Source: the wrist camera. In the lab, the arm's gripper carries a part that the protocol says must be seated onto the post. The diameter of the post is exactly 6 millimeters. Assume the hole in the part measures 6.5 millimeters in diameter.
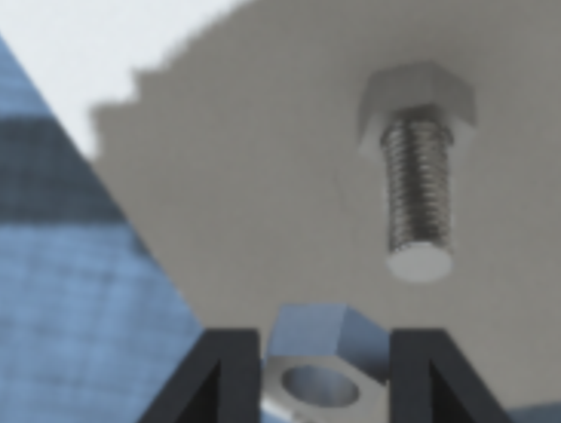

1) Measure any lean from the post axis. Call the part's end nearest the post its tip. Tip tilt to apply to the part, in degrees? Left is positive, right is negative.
+10.9°

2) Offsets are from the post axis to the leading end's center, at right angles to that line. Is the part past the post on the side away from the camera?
No

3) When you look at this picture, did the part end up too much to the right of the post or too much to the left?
left
